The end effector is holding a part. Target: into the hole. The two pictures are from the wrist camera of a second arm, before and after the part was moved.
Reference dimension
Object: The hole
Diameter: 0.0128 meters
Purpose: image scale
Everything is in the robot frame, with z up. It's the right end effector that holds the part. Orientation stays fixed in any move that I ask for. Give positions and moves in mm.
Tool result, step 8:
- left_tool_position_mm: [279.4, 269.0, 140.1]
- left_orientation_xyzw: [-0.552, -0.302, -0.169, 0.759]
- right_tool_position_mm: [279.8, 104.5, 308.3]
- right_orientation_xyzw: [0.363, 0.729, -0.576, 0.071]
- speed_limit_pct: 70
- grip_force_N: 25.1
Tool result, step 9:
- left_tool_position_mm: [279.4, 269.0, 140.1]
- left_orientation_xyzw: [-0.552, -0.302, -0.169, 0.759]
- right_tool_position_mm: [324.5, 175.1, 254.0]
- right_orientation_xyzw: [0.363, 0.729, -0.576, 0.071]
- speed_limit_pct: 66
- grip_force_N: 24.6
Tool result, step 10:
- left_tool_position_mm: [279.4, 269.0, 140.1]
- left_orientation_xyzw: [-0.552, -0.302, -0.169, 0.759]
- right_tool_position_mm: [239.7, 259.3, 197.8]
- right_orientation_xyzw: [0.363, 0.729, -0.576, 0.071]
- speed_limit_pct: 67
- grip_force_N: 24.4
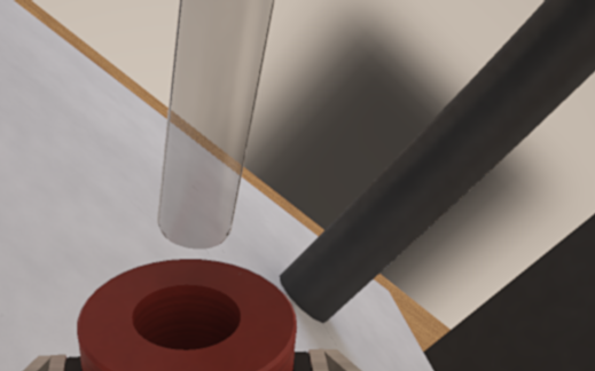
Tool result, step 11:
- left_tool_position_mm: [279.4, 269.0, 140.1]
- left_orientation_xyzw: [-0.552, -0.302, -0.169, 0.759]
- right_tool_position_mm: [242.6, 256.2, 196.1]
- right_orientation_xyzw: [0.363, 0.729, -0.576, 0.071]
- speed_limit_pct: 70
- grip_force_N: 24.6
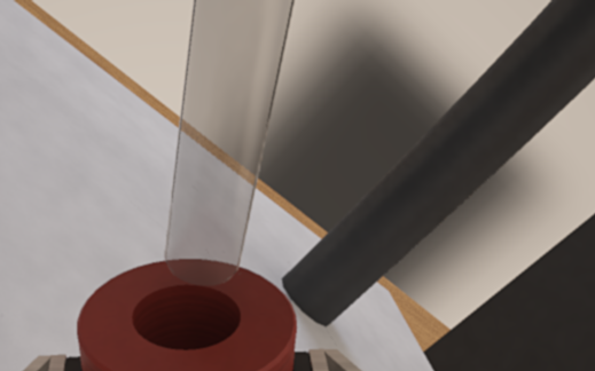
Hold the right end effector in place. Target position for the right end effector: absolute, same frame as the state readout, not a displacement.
[242.6, 256.2, 196.1]

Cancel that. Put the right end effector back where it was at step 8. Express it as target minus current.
[37.2, -151.7, 112.2]
